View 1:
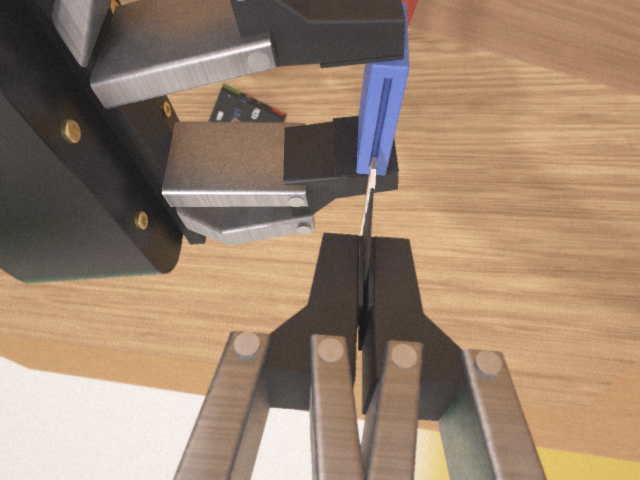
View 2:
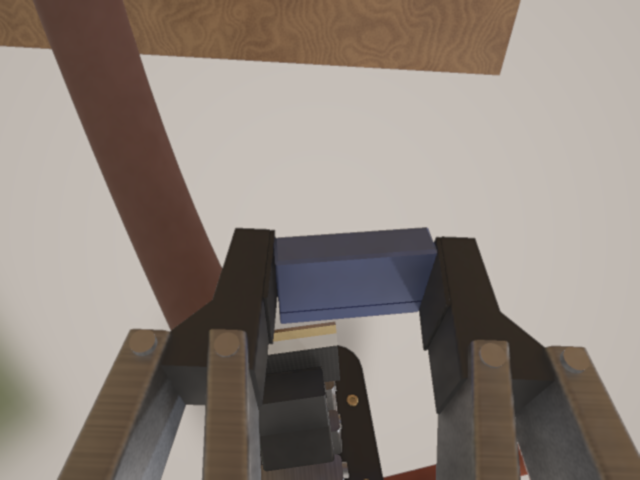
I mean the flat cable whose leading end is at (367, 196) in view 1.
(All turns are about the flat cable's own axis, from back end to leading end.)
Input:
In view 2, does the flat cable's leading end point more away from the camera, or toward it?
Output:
Toward
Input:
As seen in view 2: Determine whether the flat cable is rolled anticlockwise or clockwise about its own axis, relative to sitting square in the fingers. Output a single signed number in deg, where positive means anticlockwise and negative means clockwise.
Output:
0
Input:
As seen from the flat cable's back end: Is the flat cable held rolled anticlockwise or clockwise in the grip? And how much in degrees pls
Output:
0°
